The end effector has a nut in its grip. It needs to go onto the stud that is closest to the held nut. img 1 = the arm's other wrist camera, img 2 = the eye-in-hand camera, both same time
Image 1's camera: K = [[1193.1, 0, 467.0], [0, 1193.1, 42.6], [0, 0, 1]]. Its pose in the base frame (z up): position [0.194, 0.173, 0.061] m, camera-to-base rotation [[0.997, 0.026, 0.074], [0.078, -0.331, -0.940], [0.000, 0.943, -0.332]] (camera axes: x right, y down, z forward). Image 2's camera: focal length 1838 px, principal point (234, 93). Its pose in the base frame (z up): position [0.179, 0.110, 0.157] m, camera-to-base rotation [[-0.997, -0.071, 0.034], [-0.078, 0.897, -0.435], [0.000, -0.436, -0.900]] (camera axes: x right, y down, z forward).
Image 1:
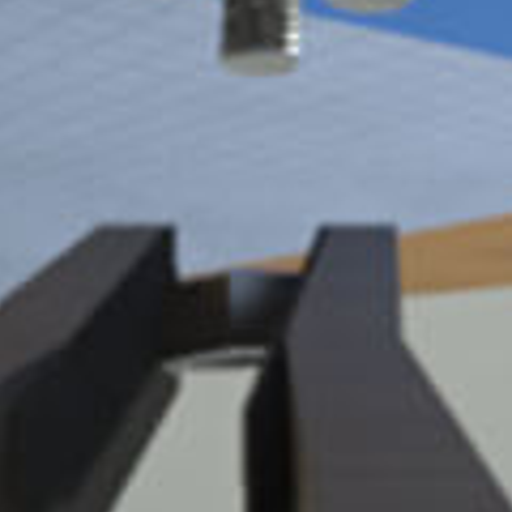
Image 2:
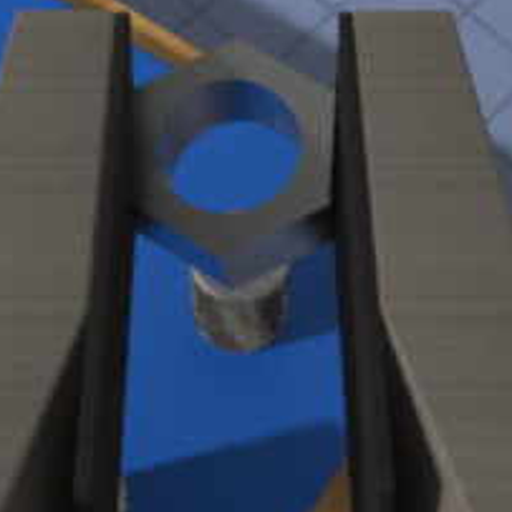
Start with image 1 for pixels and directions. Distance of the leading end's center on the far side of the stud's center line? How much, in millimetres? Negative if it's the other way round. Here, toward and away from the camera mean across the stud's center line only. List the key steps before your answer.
Image 1: leading end at (238, 284), stud at (258, 66)
Image 2: leading end at (240, 184), stud at (240, 254)
Let g be the gap along the axis, d the offset away from image 1's camera, and s the offset to the right in image 1
s ≈ -0.6 mm
In image 1 it looks 19.7 mm out along the axis: 0.95 g + 0.31 d = 19.7
In image 2 it looks 4.6 mm out along the axis: 0.36 g + 0.92 d + 0.16 s = 4.6
Solving: g = 21.9 mm, d = -3.5 mm
Final answer: -3.5
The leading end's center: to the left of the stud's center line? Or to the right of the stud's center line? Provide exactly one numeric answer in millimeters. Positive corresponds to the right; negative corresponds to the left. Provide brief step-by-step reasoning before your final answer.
Leading end at (238, 284), stud at (258, 66)
Gap along the axis ≈ 21.8 mm
Pushed straight on, it lands at (252, 55)
Its miss has a component of 6.2 px to the left
Scale that way ≈ 10.42 px/mm
Offset = 6.2 / 10.42 = 0.6 mm
Final answer: -0.6
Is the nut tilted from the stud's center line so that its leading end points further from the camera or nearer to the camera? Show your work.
If it were straight, the nut would be seen about 82° from end-on
It's seen about 79° from end-on
Its rear end leans 82 - 79 = 3° nearer to the camera, so its leading end points further from the camera
Final answer: further
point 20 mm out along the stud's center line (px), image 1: (245, 270)
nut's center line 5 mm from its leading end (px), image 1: (240, 340)
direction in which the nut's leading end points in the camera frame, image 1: [-0.11, -0.93, 0.36]
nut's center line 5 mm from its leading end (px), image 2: (232, 156)
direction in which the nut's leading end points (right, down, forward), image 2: [0.11, 0.40, 0.91]
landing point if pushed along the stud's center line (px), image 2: (239, 296)
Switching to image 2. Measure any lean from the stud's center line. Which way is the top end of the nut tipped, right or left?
It's tipped left.
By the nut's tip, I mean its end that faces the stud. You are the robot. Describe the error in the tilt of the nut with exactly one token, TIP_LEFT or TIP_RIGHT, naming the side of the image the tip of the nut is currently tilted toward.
TIP_RIGHT
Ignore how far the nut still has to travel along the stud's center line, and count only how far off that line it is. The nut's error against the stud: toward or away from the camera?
Toward
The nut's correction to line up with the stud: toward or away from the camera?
Away
